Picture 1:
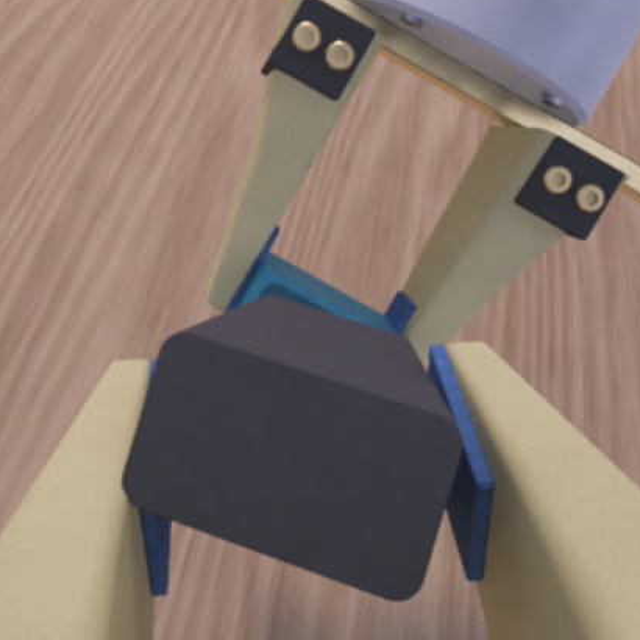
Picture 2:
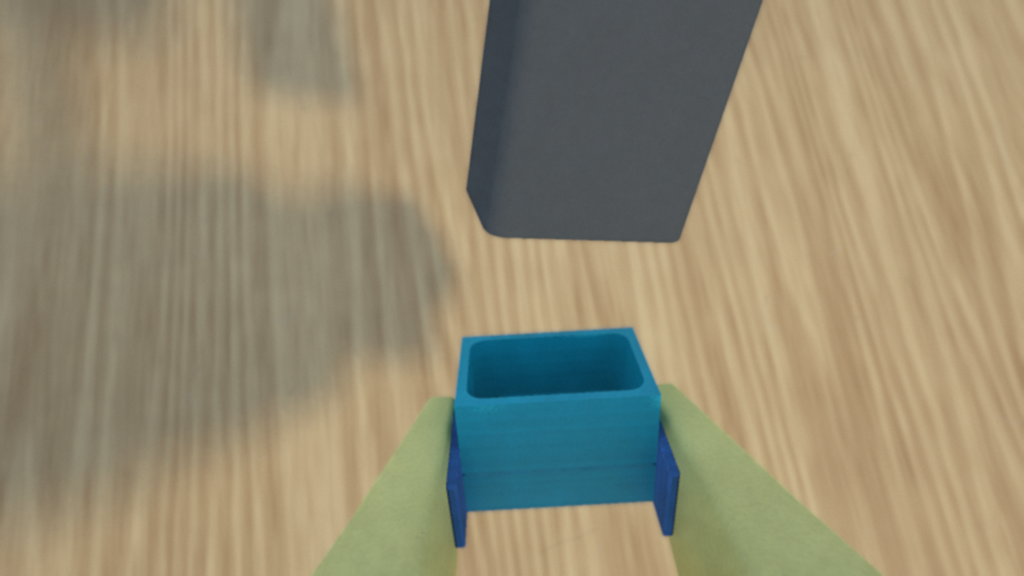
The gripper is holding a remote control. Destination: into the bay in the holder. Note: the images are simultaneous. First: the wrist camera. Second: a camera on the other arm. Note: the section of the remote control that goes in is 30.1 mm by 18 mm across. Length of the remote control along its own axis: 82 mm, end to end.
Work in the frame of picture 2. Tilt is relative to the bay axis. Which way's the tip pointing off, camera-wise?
Away from the camera.
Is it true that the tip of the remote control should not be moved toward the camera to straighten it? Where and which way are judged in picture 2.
No
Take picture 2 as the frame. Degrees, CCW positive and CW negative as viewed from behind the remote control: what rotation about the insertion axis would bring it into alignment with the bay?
-13°
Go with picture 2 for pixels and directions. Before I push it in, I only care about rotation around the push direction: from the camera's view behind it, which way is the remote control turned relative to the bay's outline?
Counterclockwise
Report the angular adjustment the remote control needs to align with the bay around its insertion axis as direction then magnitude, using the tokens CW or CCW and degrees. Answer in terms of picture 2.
CW 13
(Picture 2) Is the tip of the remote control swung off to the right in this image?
No.
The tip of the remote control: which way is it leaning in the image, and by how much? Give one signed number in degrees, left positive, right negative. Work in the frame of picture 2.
13°
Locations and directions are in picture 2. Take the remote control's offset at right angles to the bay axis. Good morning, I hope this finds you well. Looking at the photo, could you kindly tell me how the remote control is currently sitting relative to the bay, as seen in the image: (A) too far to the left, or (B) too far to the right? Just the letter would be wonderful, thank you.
B
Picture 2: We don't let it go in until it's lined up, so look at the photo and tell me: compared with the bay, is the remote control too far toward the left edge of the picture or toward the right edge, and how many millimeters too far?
Toward the right edge, 4 mm
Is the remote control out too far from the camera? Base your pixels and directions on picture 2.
No
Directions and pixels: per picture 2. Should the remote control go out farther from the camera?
Yes
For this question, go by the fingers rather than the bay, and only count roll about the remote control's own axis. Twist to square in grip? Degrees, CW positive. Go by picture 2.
-20°
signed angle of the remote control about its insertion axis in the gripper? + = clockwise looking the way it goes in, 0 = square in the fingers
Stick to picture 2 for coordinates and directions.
+20°
